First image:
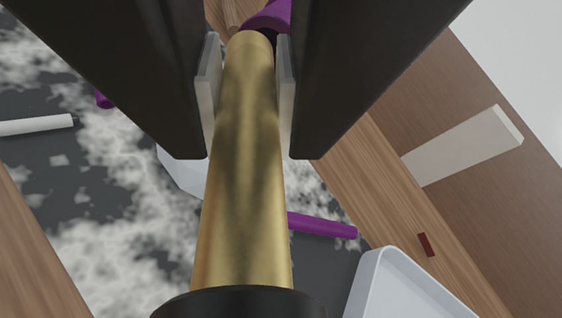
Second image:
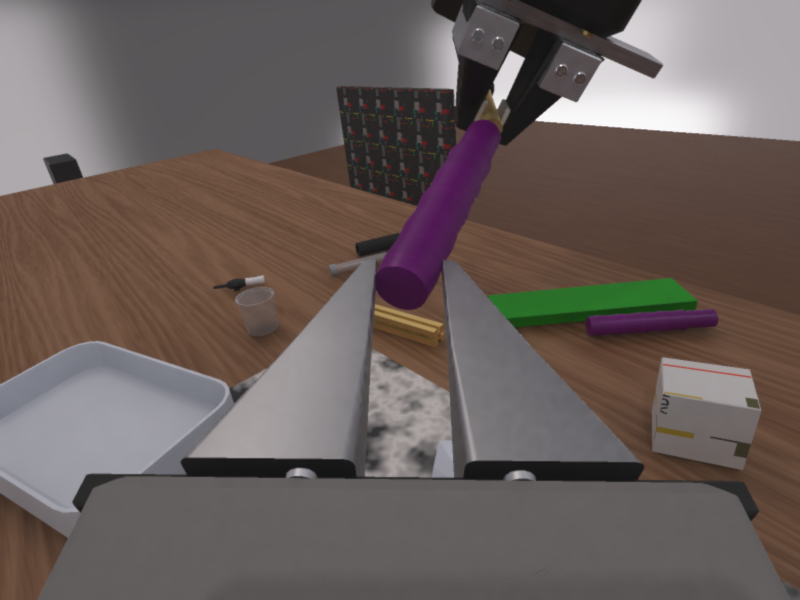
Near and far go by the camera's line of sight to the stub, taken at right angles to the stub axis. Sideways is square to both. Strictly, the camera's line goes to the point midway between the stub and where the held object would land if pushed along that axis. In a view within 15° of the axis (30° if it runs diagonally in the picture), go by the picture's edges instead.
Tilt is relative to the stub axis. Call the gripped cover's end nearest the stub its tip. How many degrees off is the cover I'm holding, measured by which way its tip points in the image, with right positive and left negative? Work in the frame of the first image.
-18°

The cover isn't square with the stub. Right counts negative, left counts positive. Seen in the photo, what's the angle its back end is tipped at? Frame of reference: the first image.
-18°

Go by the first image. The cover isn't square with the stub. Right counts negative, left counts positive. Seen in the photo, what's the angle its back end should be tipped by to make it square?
18°

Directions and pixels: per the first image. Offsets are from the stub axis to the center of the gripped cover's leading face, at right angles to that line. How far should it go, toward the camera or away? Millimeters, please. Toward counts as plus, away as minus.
+2.2 mm

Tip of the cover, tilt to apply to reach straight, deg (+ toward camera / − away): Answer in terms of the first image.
-9°

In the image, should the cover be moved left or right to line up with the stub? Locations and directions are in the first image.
Left

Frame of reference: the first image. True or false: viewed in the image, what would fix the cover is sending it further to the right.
False

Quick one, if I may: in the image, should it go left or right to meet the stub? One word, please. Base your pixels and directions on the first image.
left
